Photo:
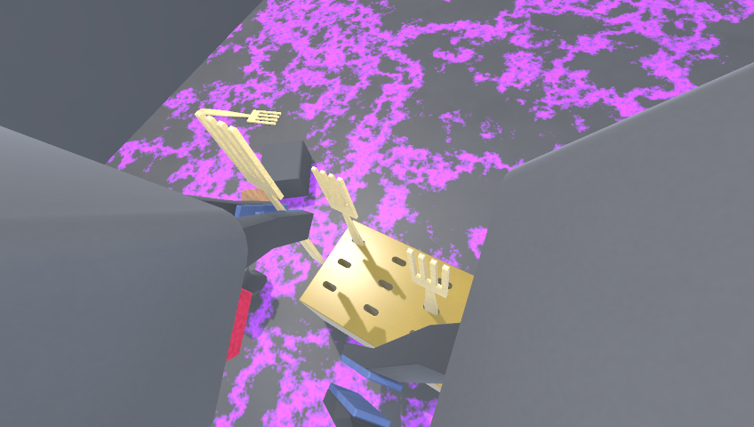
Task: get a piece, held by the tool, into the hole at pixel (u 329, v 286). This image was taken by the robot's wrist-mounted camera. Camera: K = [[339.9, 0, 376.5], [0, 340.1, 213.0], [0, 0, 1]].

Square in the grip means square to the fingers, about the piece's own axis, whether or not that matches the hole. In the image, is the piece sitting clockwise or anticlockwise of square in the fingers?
clockwise
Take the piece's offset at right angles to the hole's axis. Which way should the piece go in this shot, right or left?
It should go left.
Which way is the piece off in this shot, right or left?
It's off to the right.
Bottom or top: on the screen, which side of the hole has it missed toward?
top
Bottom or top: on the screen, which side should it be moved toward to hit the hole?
bottom
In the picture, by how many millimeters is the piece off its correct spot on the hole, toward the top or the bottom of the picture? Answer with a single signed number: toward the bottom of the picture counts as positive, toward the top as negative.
-6.5 mm
